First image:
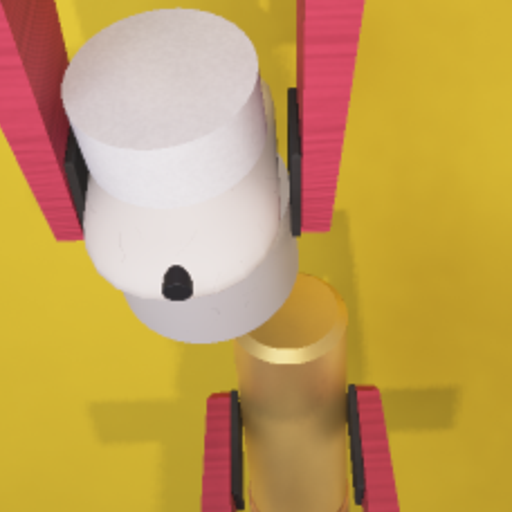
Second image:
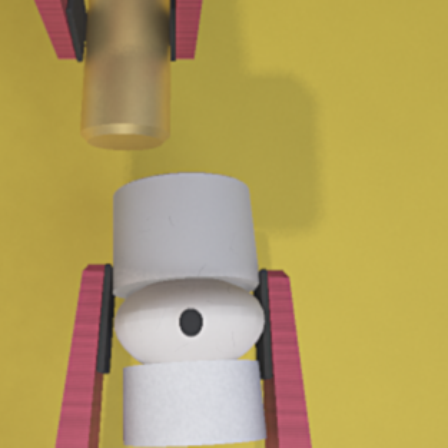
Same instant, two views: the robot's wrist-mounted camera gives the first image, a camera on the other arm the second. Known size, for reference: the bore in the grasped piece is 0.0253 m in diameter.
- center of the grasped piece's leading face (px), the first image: x=209, y=264
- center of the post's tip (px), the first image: x=288, y=309
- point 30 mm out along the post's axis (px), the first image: x=281, y=202
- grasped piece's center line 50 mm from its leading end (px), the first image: x=162, y=85
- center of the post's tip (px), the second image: x=125, y=142
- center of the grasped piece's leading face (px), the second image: x=181, y=194
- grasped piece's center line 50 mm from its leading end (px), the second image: x=194, y=427
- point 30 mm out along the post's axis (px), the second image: x=121, y=263
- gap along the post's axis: 13.3 mm
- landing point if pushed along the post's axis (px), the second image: x=180, y=143
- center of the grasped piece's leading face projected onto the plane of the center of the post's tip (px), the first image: x=215, y=308
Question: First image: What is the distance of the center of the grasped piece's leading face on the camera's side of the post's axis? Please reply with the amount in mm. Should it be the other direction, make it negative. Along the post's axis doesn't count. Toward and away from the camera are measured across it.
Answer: -2.3
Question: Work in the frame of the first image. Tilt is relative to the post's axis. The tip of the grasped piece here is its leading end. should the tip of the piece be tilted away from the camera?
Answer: no
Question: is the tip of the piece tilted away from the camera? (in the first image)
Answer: yes
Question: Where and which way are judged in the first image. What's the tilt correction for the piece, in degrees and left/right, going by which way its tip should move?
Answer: 3.4° left
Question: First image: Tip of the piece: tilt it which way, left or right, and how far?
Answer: 3.4° to the left
